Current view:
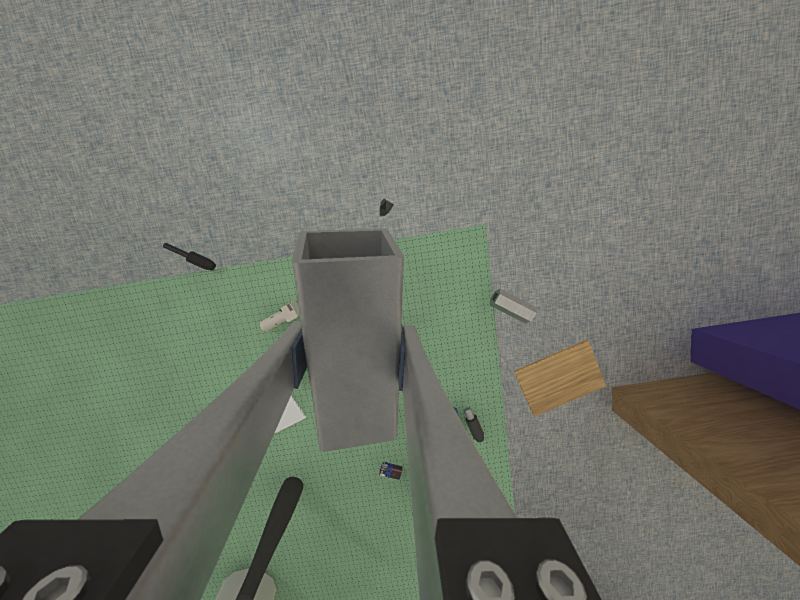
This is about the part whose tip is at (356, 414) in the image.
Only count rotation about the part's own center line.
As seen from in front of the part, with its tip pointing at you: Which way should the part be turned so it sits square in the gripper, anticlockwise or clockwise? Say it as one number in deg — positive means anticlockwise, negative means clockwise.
10

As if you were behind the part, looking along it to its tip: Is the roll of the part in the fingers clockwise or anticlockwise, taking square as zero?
Anticlockwise

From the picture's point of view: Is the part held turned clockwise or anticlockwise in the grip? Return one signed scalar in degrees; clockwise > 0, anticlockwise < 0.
-10
